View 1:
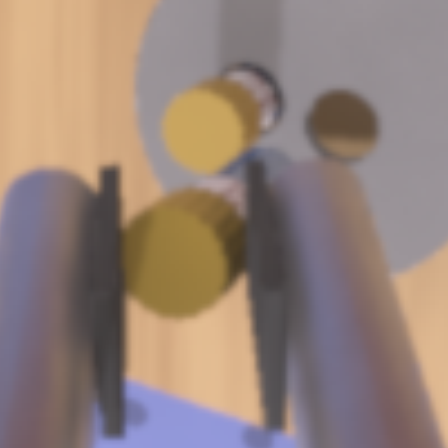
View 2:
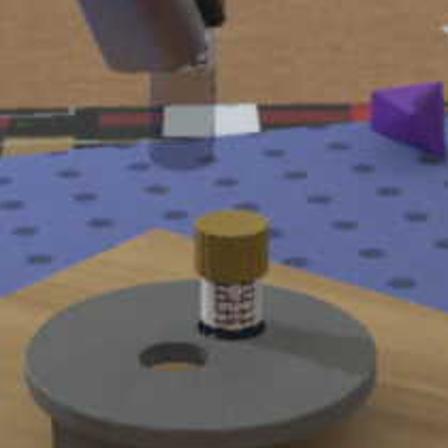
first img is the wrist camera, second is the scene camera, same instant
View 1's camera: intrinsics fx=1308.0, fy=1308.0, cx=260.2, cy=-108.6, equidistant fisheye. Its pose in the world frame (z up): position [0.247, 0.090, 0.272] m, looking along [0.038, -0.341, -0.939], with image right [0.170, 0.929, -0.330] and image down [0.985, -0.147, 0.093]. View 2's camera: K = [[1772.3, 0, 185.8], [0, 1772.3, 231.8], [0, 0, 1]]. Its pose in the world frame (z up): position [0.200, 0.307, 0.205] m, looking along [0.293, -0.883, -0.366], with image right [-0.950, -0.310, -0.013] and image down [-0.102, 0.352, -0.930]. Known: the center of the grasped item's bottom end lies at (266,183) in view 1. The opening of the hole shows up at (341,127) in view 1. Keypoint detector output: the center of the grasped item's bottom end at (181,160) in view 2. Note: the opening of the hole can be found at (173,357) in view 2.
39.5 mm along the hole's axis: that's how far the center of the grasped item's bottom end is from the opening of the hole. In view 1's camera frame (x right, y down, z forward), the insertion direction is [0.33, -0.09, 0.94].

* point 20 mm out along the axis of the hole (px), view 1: (307,160)
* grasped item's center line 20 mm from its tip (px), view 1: (221,221)
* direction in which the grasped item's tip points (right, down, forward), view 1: [0.30, -0.04, 0.95]
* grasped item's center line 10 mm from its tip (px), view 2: (182,108)
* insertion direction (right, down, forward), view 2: [0.01, 0.93, 0.37]
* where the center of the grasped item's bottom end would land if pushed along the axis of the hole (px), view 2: (184,359)
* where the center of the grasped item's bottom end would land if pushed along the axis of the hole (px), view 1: (341,115)

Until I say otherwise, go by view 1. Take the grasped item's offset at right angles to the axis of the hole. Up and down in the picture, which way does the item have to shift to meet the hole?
Down

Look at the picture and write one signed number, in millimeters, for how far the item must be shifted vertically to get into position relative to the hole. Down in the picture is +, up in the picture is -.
+2 mm

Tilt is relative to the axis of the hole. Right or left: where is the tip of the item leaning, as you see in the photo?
left

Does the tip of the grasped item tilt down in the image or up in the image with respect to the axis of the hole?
down

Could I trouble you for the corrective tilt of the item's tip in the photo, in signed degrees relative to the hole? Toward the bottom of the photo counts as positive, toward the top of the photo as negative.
-3°
